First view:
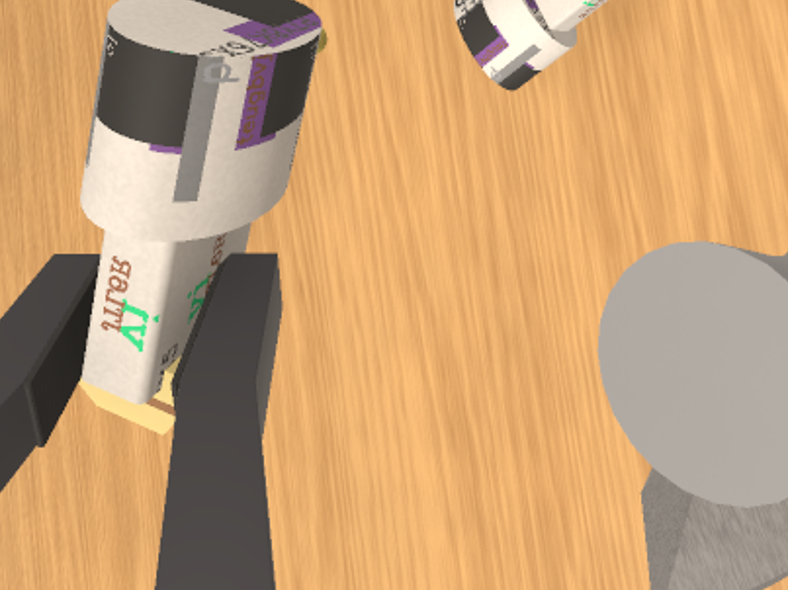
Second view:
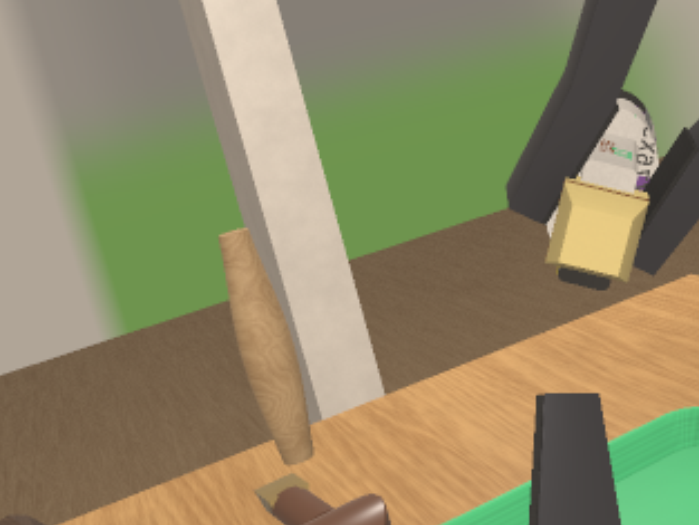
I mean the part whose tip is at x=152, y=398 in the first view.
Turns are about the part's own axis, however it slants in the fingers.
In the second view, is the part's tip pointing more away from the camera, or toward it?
toward
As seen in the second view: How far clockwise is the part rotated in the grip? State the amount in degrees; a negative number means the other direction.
-16.3
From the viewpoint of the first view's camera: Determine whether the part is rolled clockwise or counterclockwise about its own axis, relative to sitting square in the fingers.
clockwise
